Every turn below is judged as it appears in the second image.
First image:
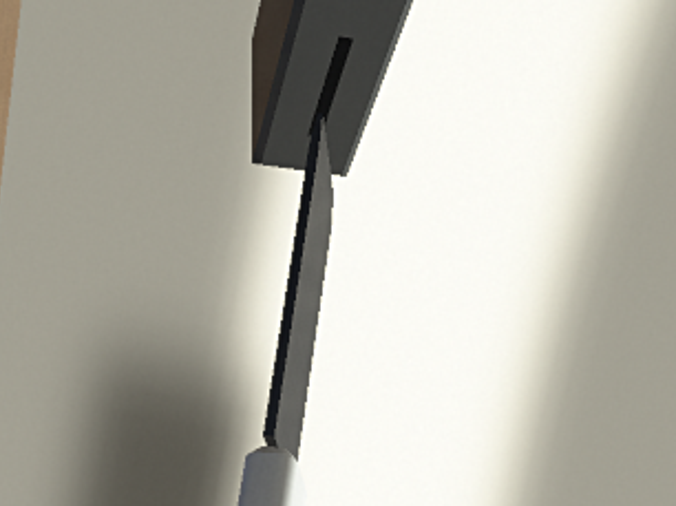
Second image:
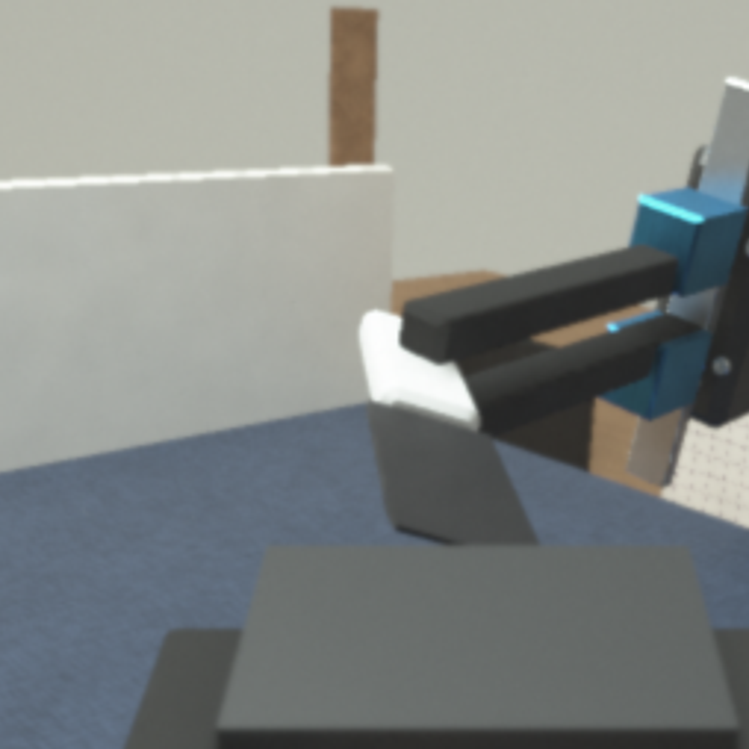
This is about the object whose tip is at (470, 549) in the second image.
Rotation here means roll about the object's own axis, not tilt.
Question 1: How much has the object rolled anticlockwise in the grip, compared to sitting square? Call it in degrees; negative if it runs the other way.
-10

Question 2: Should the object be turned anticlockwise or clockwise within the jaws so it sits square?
Anticlockwise
